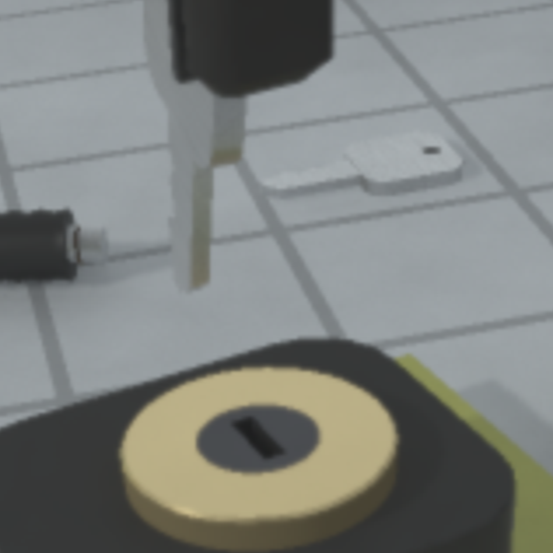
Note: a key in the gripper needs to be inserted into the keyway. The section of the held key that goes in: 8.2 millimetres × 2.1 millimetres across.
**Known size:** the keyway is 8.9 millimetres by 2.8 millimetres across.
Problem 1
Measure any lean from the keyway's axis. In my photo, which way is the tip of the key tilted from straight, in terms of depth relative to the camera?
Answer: Away from the camera
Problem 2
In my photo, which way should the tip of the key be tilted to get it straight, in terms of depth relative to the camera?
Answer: Toward the camera
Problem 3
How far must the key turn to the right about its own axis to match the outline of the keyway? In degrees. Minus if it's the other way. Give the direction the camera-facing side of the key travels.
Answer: 6
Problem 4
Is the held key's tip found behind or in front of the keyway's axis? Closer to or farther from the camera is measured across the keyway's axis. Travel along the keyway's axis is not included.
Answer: behind
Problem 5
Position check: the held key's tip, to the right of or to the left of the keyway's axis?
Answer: left
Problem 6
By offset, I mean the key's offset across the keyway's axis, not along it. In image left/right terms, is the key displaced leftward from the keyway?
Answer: Yes
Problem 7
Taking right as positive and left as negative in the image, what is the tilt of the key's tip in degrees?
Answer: -6°
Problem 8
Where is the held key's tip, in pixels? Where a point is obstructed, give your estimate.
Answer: (186, 284)
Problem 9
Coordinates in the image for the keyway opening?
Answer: (258, 438)
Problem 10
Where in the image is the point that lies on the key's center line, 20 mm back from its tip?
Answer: (190, 116)
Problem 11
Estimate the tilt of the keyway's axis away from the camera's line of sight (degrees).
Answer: 57°
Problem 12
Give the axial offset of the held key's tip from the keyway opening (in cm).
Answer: 1.8 cm
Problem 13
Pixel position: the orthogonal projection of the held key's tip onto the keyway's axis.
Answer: (248, 292)
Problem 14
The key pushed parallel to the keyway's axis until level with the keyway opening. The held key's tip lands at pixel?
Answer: (200, 428)
